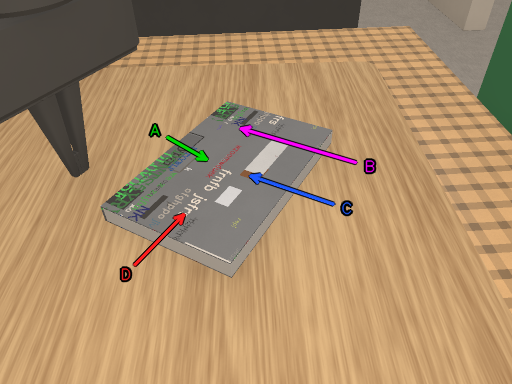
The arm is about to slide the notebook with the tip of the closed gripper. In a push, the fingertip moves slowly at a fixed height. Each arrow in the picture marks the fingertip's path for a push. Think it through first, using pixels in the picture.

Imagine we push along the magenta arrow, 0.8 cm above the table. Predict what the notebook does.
Center of mass: [228, 171]
Path: [355, 162] to [241, 128]
Looking along the push, its line passes 4.8 cm right of the center of mass.
Pushing on the right turns it counterclockwise.
Answer: It slides, and turns counterclockwise by about 35° (seen from above).
